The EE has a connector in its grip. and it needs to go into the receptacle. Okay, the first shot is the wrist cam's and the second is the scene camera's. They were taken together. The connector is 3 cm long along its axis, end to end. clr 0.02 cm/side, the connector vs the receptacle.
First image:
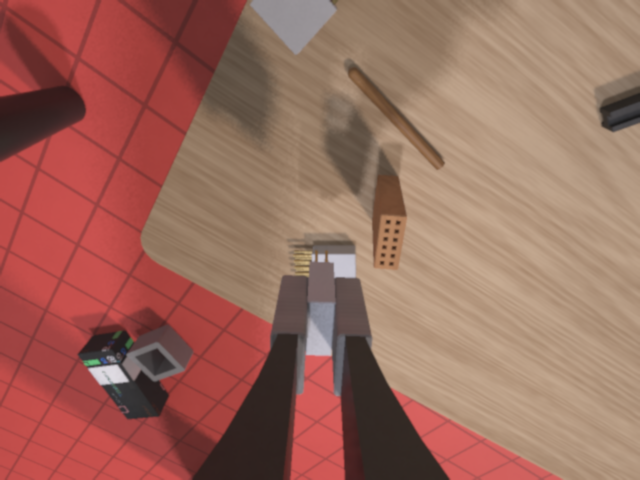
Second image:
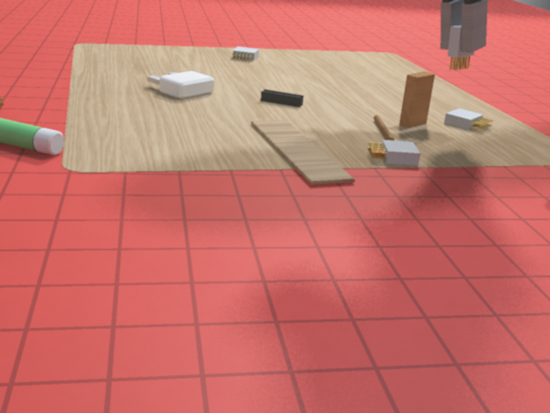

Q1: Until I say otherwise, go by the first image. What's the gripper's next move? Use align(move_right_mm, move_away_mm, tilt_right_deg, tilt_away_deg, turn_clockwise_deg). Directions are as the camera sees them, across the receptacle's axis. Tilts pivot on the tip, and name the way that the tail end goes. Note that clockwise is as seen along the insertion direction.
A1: align(24.8, -8.2, -5, -1, 0)

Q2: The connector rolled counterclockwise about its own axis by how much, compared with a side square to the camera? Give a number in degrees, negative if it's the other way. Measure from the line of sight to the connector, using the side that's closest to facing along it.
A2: -2
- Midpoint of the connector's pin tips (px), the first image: (320,271)
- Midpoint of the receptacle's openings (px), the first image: (389,243)
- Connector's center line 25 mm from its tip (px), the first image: (319,319)
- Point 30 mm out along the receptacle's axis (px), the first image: (395,295)
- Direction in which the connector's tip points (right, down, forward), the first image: [0.01, -0.53, 0.85]
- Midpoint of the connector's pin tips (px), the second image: (459,69)
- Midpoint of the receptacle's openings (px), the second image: (421,74)
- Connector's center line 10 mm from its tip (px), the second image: (460,54)
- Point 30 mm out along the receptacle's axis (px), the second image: (428,32)
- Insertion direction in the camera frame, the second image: [-0.08, 0.91, 0.40]
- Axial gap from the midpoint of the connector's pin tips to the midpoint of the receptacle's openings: 8 mm
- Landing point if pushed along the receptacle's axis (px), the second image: (457,80)
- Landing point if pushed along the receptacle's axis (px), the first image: (322,259)

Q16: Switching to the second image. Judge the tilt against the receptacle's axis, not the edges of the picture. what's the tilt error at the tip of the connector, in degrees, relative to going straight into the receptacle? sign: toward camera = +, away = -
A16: +3°

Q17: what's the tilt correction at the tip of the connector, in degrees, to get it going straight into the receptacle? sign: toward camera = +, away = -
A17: -3°
